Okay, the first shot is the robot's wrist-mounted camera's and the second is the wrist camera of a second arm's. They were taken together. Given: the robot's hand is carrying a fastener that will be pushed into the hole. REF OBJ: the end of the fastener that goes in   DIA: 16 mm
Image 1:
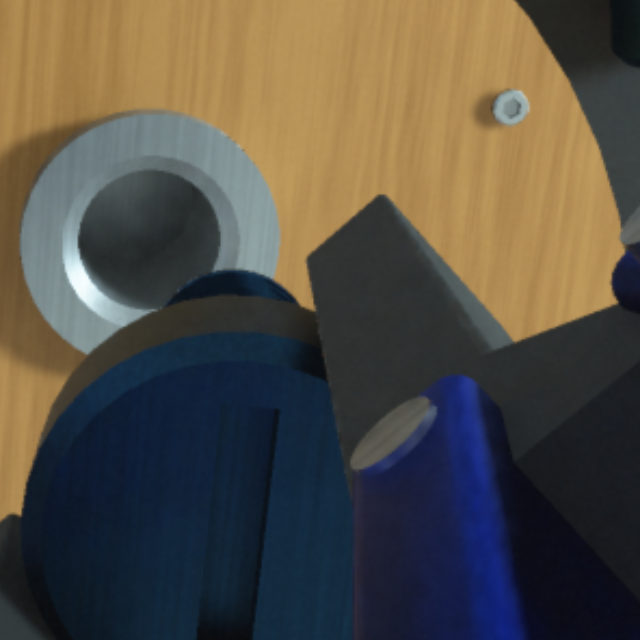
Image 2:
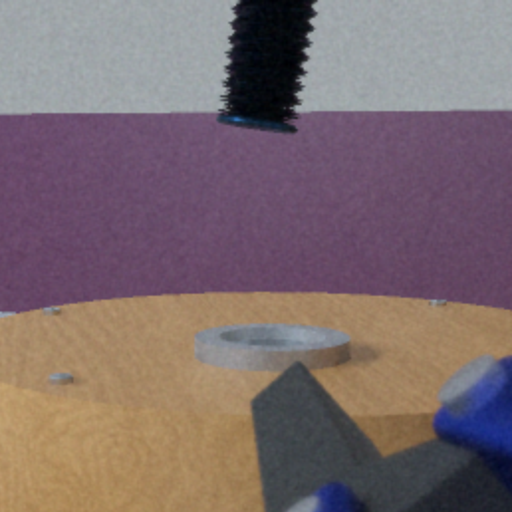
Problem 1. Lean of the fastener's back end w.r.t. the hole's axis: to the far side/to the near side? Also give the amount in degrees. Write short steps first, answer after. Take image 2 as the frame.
If it were straight, the fastener would be seen about 90° from end-on
It's seen about 93° from end-on
Its back end leans 93 - 90 = 3° to the far side, so its tip points to the near side
So: 3° to the far side
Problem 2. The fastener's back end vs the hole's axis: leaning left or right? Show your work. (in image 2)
Tip at [256, 128]
20 mm back along its center line: [274, 14]
If it were straight, that would be at [258, 12]
The difference has a component of 15.7 px right
At about 5.53 px/mm, that's 15.7 / 5.53 = 2.8 mm
Its back end leans asin(2.8 / 20) = 8° that way, so its tip points left
So: Right
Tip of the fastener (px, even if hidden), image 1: [232, 345]
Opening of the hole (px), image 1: [151, 244]
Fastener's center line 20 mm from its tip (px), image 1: [233, 411]
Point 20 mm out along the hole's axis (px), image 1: [172, 287]
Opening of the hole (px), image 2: [272, 336]
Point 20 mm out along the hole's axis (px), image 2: [274, 232]
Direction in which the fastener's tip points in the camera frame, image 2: [-0.14, 0.96, 0.26]
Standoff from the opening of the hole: 39.0 mm
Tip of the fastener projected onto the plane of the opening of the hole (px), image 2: [253, 336]
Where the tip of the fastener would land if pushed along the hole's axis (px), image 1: [181, 252]
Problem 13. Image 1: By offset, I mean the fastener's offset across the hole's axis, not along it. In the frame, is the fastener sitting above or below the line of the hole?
Below
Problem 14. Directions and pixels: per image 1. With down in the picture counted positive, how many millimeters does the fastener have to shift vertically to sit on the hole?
-1.0 mm
